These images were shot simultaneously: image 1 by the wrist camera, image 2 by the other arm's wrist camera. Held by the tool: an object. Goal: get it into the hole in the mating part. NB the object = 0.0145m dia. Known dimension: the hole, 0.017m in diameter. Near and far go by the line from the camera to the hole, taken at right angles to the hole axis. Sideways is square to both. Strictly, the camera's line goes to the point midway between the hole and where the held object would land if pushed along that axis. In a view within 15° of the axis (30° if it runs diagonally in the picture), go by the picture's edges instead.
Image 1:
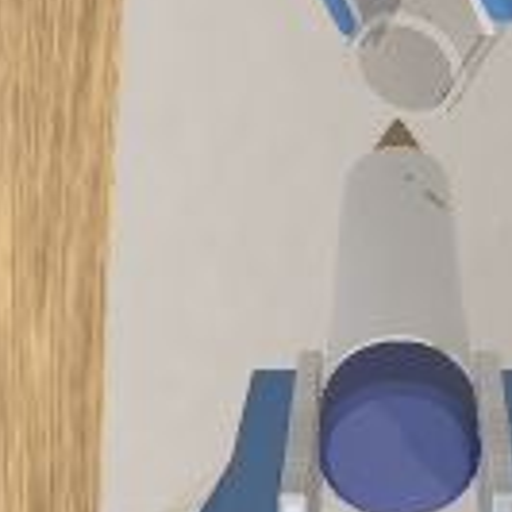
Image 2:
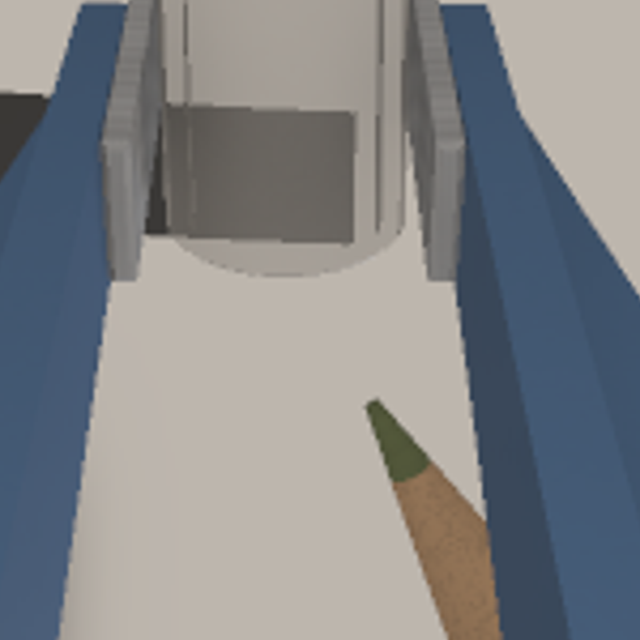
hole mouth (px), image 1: (404, 68)
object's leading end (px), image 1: (397, 123)
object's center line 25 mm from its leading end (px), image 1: (397, 179)
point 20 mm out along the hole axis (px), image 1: (355, 135)
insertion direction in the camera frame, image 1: [0.38, -0.54, 0.75]
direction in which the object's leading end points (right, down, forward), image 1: [-0.01, -0.28, 0.96]
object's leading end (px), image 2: (372, 403)
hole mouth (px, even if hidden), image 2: (285, 219)
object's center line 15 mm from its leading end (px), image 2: (441, 522)
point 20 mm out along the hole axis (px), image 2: (288, 399)
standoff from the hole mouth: 19.6 mm
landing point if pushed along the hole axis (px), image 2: (374, 225)
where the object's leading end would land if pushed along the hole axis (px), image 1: (443, 56)
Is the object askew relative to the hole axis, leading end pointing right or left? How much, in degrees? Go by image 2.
27.2° left
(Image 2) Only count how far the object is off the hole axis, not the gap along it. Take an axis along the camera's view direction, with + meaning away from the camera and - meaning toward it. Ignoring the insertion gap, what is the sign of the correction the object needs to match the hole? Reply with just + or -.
+
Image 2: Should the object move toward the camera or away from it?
away
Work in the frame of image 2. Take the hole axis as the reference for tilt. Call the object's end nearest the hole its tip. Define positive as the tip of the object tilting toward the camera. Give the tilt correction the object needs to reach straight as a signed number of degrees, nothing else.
11.2
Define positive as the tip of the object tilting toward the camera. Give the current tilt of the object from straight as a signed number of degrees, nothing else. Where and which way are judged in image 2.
-11.2
